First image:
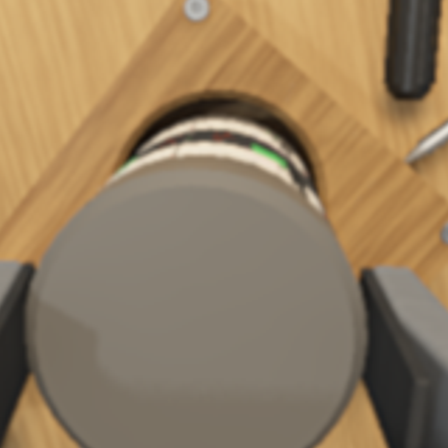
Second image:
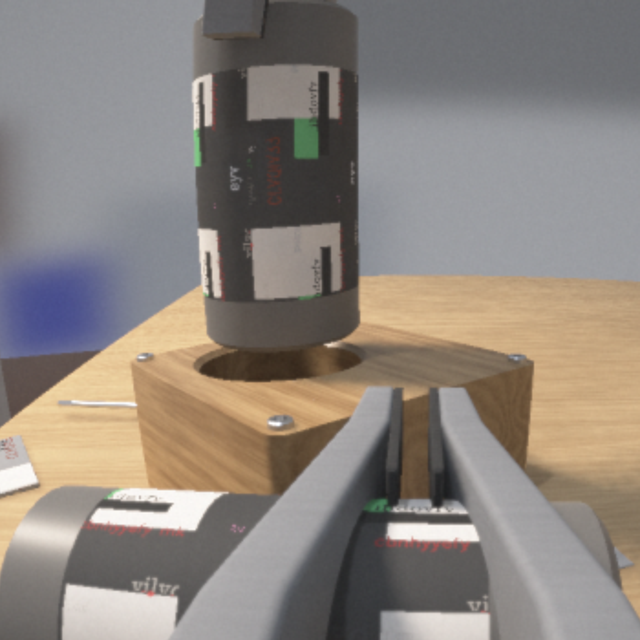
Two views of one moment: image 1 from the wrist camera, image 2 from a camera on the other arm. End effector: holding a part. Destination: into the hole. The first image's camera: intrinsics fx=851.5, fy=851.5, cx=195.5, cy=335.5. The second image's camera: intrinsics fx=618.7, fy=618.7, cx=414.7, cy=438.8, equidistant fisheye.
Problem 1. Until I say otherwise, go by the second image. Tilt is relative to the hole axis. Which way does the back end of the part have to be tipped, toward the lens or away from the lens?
Away from the lens

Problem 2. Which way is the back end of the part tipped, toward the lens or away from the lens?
Toward the lens

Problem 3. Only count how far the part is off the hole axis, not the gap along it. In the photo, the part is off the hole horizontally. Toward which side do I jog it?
The left side

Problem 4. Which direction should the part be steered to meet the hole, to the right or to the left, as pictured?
It should be steered to the left.

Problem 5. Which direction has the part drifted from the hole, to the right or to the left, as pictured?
It has drifted to the right.
